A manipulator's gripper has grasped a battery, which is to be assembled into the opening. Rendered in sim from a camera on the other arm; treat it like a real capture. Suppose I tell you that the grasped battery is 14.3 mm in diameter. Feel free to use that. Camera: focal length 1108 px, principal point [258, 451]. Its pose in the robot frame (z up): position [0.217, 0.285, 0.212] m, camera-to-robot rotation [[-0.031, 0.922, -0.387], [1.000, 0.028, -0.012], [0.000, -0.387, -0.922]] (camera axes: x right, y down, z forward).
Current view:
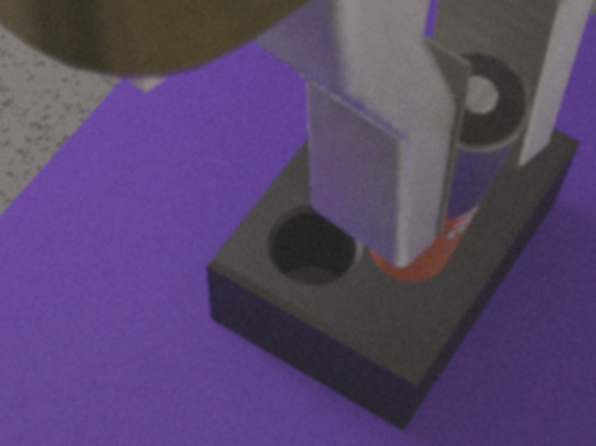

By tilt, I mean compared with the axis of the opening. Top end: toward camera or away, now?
toward

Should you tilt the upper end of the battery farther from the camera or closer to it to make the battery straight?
farther

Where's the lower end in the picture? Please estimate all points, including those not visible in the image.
[409, 242]

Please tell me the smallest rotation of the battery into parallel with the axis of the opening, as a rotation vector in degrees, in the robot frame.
[3, -12, 0]

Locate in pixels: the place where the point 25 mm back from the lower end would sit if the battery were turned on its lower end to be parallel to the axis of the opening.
[430, 150]

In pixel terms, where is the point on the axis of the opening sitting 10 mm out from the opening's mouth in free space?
[317, 214]

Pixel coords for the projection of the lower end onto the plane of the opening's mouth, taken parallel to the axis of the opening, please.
[395, 308]

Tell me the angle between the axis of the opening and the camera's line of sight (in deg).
33.4

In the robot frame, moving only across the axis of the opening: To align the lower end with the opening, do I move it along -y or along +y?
-y

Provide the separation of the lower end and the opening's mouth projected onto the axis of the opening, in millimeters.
22

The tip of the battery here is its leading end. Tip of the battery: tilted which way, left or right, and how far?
4.0° to the left

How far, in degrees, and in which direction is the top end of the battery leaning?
4.0° to the right

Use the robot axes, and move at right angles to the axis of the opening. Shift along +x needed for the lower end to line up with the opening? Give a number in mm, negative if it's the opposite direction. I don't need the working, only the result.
-14

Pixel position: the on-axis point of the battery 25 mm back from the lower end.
[438, 181]

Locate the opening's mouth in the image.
[315, 244]

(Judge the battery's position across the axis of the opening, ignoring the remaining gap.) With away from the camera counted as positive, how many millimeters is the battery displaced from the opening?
-12 mm

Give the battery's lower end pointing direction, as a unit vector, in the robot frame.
[-0.21, -0.04, -0.98]

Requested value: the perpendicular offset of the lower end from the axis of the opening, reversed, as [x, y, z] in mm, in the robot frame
[-14.0, -15.5, 0.0]

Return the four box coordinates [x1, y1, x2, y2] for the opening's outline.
[273, 209, 356, 280]

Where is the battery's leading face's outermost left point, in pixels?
[369, 236]
